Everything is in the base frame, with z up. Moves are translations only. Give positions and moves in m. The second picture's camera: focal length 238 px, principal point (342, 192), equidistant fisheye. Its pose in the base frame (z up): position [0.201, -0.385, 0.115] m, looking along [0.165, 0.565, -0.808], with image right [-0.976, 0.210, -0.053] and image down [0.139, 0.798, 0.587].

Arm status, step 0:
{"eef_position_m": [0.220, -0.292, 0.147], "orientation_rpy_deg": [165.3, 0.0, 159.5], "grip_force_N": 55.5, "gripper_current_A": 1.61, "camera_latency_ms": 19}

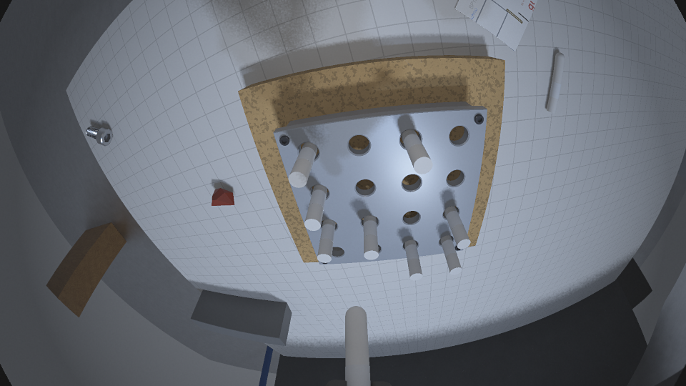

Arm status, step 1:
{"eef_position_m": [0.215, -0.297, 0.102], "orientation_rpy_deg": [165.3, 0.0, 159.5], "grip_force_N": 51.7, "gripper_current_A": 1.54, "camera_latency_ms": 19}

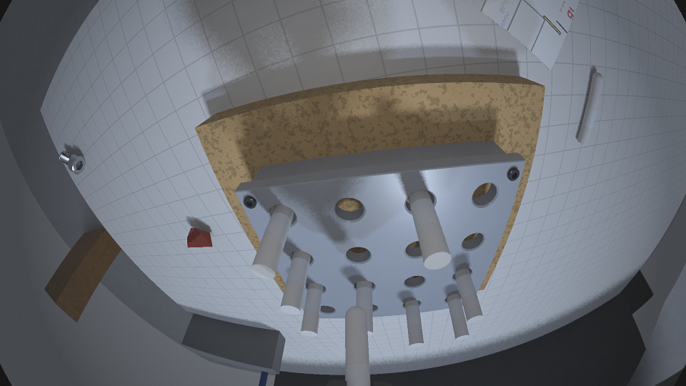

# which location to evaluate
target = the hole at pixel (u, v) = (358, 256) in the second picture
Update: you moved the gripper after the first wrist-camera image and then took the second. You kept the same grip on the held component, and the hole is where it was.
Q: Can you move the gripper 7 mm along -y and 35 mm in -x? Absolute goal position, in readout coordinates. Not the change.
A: [0.180, -0.304, 0.102]
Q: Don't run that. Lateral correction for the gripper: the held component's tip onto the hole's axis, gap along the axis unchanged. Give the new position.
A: [0.214, -0.300, 0.102]
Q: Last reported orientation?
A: [165.3, 0.0, 159.5]
